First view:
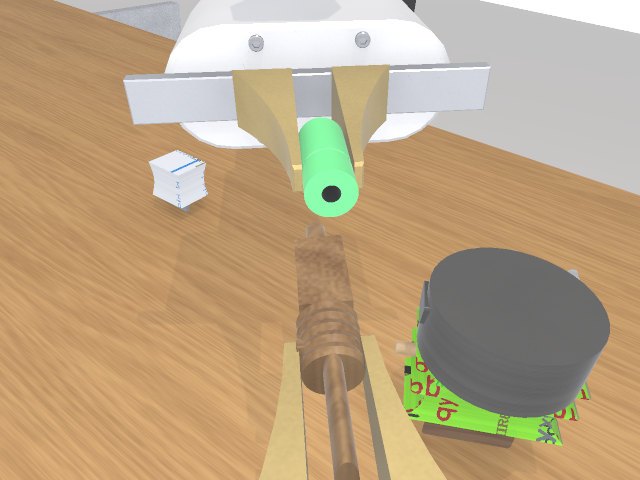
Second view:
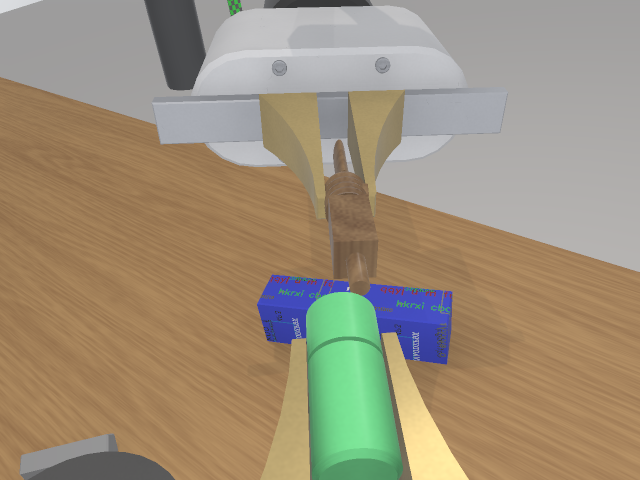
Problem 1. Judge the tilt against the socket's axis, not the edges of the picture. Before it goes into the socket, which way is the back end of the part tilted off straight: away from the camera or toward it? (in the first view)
The back end is tilted 1.9° away from the camera.
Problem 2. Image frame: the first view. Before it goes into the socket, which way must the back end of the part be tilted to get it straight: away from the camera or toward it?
The back end must be tilted 1.9° toward the camera.
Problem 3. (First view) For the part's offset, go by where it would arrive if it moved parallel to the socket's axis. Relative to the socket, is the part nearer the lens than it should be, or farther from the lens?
Farther
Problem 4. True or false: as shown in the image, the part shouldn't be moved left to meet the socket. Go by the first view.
True
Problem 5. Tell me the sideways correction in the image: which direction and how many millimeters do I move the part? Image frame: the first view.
Right, 5 mm
